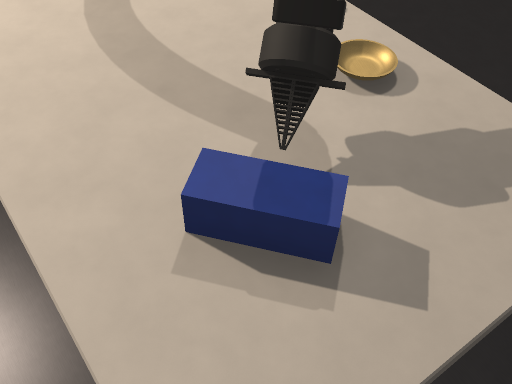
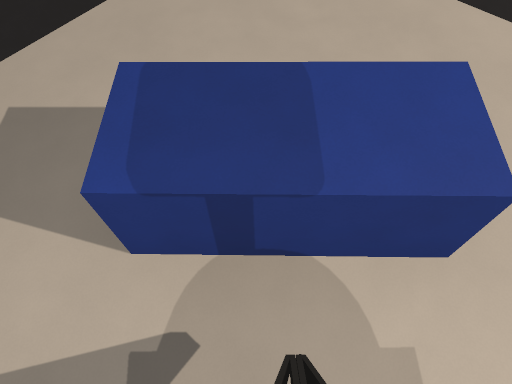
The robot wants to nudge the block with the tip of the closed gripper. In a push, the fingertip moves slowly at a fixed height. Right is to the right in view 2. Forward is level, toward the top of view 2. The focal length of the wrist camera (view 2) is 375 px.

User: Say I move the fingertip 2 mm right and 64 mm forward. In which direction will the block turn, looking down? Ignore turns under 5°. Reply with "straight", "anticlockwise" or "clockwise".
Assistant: straight

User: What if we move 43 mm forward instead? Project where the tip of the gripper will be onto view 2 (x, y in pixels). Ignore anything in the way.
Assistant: [289, 235]

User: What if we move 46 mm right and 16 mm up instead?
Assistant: [467, 354]
